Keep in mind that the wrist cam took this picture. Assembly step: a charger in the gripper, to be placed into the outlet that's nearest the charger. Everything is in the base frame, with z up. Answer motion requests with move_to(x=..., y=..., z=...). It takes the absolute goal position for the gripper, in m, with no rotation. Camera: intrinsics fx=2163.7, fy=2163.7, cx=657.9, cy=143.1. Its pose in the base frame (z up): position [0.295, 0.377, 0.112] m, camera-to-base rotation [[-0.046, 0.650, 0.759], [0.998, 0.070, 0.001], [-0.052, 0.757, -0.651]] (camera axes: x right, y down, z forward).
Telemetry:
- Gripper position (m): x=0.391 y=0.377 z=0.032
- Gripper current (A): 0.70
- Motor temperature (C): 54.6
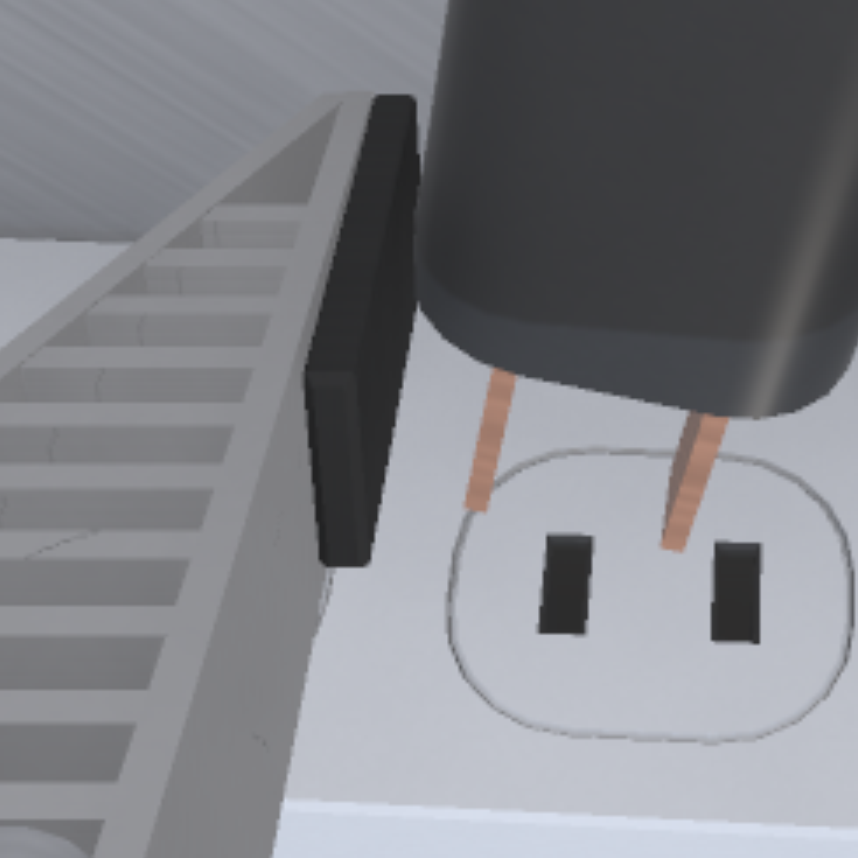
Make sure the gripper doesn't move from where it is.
move_to(x=0.391, y=0.377, z=0.032)

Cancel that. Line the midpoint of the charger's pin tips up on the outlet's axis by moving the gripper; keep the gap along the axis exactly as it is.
move_to(x=0.391, y=0.381, z=0.025)
